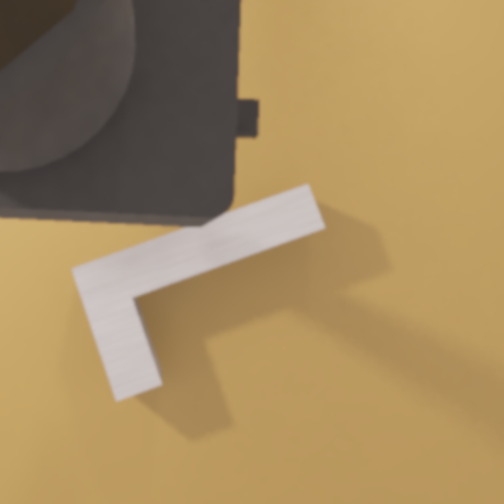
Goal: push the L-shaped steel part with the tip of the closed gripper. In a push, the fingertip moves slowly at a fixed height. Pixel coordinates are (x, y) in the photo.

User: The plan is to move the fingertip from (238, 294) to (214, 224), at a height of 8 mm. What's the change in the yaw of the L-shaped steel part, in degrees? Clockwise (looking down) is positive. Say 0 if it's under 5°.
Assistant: -25
